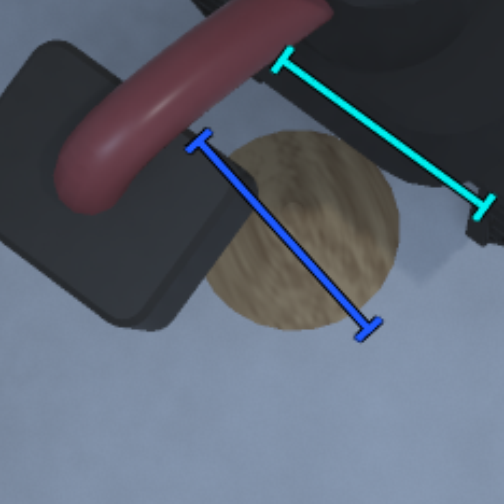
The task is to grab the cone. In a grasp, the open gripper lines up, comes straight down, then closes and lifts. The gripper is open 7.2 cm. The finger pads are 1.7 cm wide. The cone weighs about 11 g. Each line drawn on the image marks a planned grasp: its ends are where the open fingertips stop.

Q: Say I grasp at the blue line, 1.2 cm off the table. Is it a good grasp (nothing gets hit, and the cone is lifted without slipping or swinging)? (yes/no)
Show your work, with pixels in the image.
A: Open fingertips: (198, 140) and (368, 329)
Way in: clear.
The fingers overlap it by 0.6 cm from their tips.
They meet a corner or a slope.
That's too steep for friction to hold.
Answer: no
